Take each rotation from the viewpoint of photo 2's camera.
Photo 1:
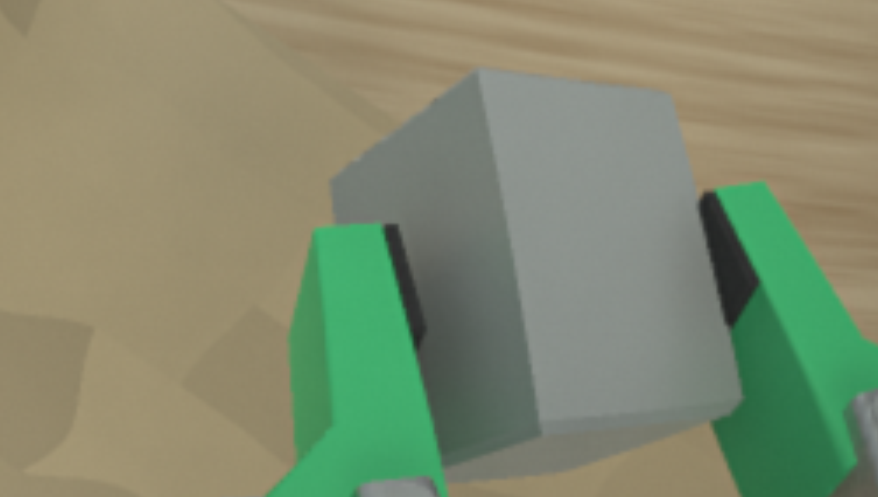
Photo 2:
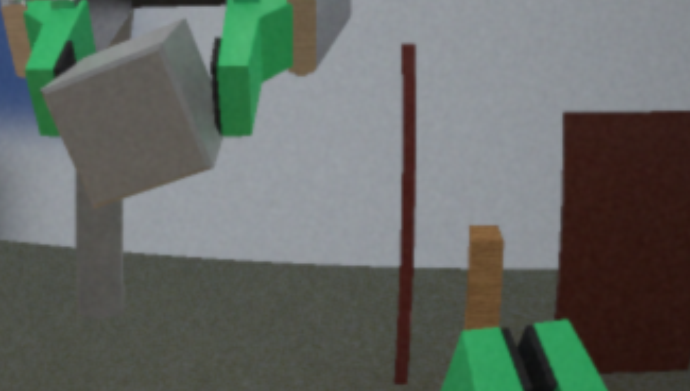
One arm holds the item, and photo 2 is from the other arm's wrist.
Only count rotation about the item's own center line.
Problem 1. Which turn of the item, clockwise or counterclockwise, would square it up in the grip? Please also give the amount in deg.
20 deg clockwise
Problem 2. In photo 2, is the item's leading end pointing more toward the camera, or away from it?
toward
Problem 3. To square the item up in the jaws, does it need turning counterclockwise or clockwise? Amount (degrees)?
20 deg clockwise
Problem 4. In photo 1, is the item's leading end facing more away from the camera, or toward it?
away
